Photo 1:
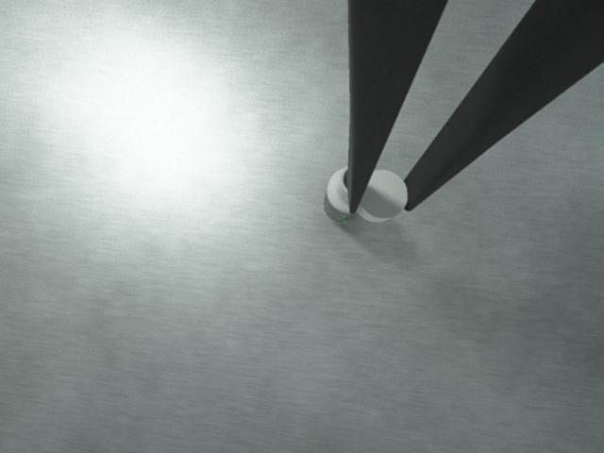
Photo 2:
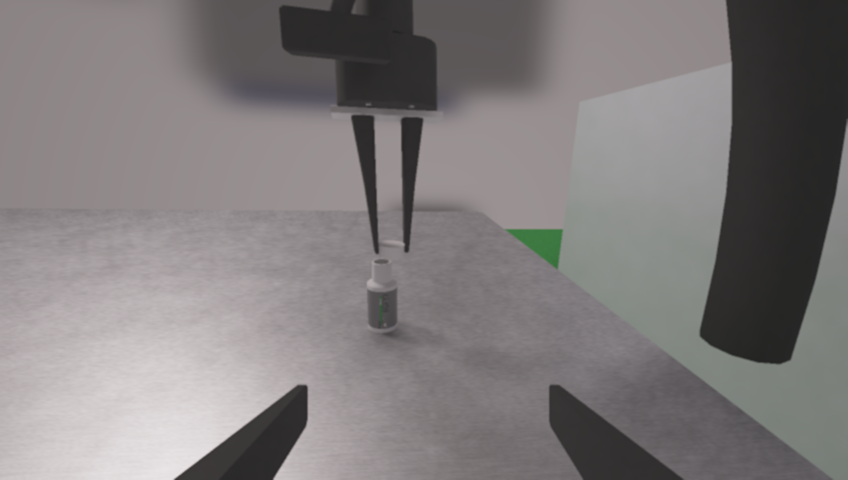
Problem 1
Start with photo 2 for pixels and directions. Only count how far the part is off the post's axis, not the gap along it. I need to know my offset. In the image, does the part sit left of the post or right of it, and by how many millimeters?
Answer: Right of it, 8.4 mm

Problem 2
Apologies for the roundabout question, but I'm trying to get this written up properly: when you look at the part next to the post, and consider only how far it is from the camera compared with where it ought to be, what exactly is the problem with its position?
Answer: It's too close to the camera
